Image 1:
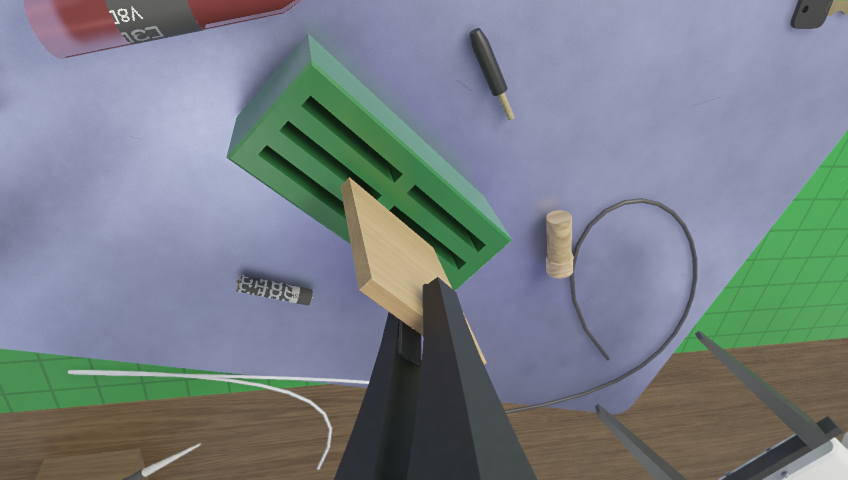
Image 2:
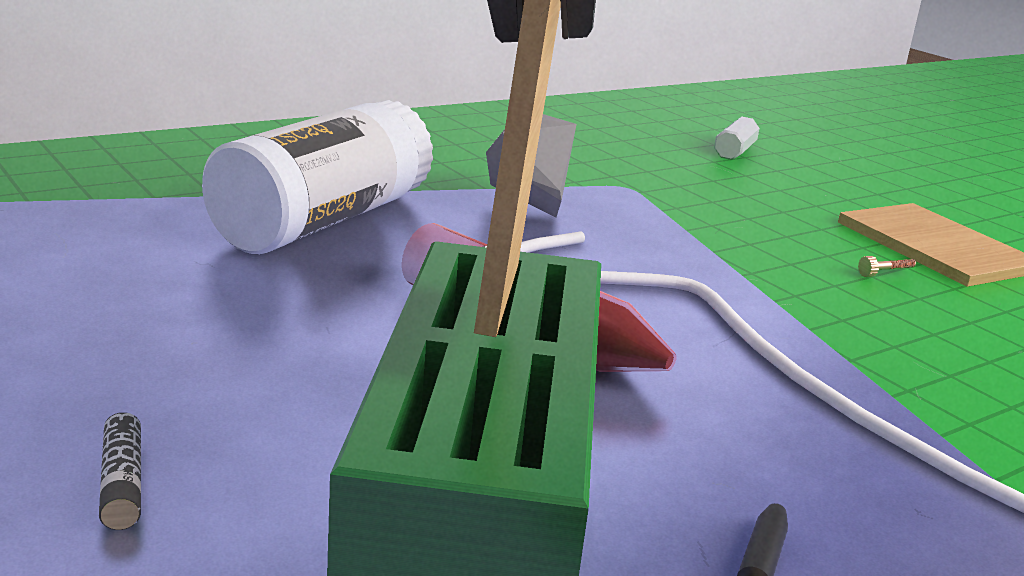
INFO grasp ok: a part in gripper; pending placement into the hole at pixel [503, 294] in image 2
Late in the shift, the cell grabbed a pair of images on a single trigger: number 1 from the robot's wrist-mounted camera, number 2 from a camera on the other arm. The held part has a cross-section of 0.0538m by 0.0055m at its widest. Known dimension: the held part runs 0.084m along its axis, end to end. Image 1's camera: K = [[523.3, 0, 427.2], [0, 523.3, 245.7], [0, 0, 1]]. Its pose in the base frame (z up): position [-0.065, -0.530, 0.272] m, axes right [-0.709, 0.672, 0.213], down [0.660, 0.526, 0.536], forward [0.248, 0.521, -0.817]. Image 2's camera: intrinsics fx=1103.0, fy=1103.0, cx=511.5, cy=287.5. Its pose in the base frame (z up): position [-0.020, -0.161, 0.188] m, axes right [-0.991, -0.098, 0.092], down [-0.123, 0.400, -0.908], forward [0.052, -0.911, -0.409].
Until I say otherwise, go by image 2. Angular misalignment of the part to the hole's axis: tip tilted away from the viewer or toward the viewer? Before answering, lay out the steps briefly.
Tip at (497, 296)
50 mm back along its center line: (527, 110)
If it were straight, that would be at (515, 112)
The difference has a component of 3.2 px away from the viewer
At about 1.07 px/mm, that's 3.2 / 1.07 = 3.0 mm
Its rear end leans asin(3.0 / 50) = 3° that way, so its tip points toward the viewer
Answer: Toward

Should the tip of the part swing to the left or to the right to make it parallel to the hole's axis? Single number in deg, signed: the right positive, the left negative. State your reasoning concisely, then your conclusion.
Tip at (497, 296)
50 mm back along its center line: (527, 110)
If it were straight, that would be at (515, 112)
The difference has a component of 11.8 px to the right
At about 4.06 px/mm, that's 11.8 / 4.06 = 2.9 mm
Its rear end leans asin(2.9 / 50) = 3° that way, so its tip points to the left
Answer: 3

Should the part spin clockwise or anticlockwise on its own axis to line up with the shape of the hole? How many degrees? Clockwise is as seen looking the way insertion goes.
Anticlockwise, 1°

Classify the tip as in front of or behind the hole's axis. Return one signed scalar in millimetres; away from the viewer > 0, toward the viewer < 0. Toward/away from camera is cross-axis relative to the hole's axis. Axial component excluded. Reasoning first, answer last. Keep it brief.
Image 2: tip at (497, 296), hole at (503, 294)
Image 1: tip at (389, 218), hole at (333, 165)
Let g be the gap along the axis, d the offset away from image 2's camera, and s the offset to the right in image 2
s ≈ -1.7 mm
In image 2 it looks -0.9 mm out along the axis: 0.91 g + 0.41 d = -0.9
In image 1 it looks 27.1 mm out along the axis: 0.41 g - 0.65 d - 0.64 s = 27.1
Solving: g = 13.3 mm, d = -31.6 mm
Answer: -31.6

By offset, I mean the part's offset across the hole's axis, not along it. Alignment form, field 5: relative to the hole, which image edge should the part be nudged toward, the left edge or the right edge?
Right edge

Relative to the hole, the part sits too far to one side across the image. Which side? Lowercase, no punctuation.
left
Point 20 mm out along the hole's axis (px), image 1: (336, 184)
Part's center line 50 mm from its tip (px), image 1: (408, 274)
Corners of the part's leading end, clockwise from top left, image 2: (498, 262), (517, 265), (496, 337), (473, 333)
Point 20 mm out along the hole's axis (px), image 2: (510, 231)
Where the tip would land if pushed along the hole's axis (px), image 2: (493, 341)
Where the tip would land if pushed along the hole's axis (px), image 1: (384, 204)
